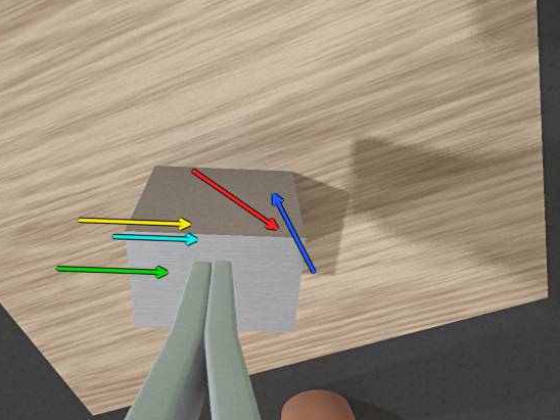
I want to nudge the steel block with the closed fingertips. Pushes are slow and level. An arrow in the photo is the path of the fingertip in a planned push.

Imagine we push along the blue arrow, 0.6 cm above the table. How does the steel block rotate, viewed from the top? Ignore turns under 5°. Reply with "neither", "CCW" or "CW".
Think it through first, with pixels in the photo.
The push goes from [313, 271] to [274, 195].
In the photo, it goes mostly up.
The center of mass is at [219, 243]. Projected to the push's height, it's at [222, 215].
The push's line passes right of the center of mass.
Pushing up, right of the center of mass, turns it counterclockwise.
Answer: CCW
